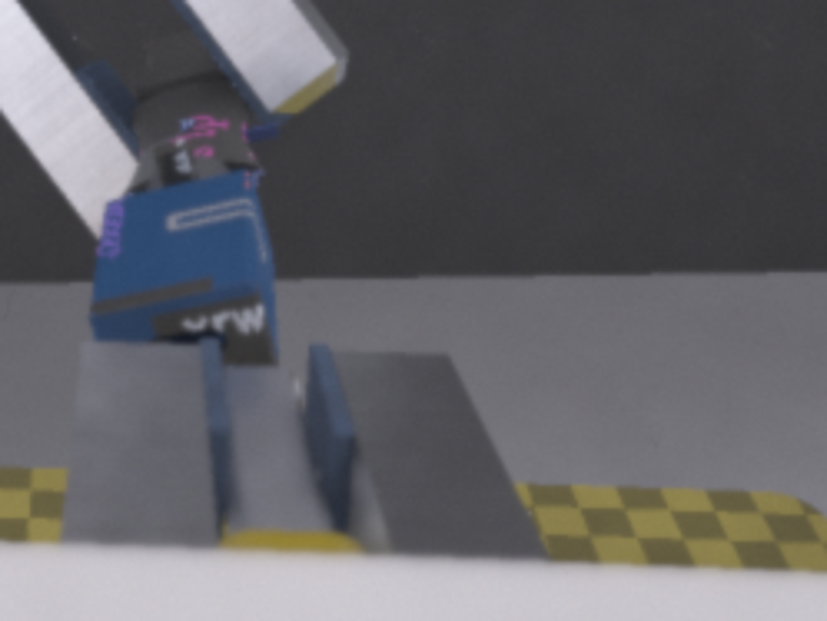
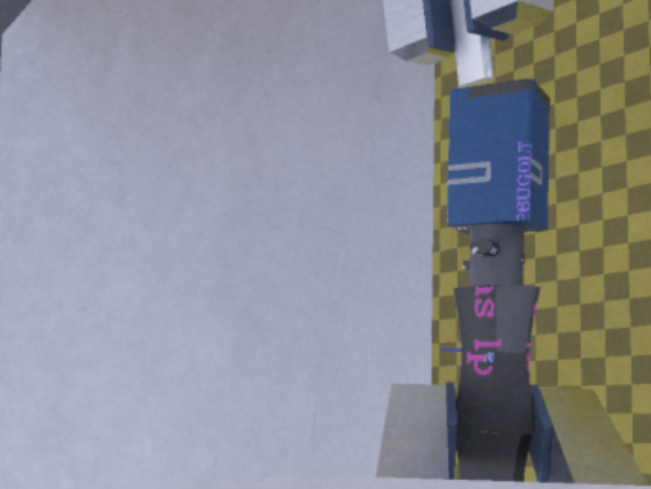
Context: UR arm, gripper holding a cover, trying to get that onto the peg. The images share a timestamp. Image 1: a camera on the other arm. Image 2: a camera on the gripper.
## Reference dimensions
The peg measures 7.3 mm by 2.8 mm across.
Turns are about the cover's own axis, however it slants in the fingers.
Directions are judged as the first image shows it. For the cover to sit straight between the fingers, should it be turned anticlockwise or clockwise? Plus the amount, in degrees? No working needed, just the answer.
25° anticlockwise
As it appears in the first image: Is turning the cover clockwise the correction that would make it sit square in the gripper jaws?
No
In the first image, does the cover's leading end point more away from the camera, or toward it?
Toward
